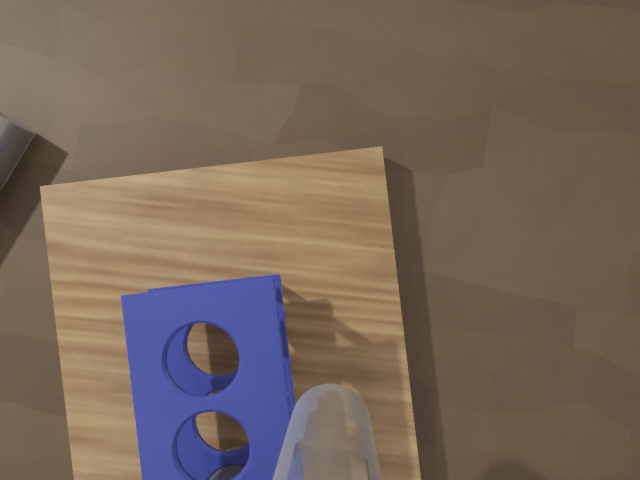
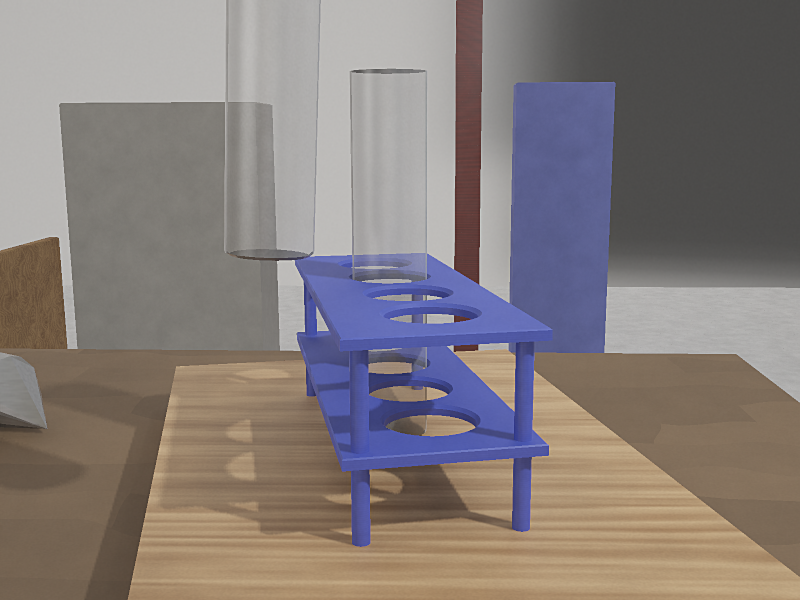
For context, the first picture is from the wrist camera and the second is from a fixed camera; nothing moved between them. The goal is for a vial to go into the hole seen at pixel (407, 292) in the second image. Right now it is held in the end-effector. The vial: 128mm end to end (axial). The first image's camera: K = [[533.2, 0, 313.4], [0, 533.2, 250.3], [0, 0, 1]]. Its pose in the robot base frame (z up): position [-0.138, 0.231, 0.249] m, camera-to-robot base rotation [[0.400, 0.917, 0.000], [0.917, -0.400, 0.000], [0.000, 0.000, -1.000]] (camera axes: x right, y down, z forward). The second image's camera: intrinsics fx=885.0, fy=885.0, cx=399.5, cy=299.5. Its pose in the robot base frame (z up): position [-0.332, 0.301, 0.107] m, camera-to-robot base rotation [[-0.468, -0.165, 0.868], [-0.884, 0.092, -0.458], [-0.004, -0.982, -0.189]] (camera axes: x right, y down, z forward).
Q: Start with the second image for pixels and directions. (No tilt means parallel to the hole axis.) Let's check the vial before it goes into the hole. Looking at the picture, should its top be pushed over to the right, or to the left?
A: Left
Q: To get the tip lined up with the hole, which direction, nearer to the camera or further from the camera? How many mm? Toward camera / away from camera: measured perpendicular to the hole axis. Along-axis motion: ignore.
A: 15.1 mm further
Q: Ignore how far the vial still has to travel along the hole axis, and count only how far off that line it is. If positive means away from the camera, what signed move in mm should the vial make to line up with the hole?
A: +15.1 mm
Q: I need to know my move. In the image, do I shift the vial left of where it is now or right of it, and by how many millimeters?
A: Right of it, 42.4 mm
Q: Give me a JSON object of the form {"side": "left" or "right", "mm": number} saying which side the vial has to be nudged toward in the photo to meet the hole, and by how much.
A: {"side": "right", "mm": 42.4}
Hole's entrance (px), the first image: (212, 449)
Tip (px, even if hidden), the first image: (330, 422)
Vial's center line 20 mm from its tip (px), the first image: (329, 443)
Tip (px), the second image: (269, 254)
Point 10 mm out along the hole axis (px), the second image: (407, 261)
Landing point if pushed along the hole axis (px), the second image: (271, 303)
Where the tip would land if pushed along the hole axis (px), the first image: (329, 409)
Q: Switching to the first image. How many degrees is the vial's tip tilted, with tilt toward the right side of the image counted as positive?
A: 3°
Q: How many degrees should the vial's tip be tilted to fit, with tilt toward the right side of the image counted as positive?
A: -3°
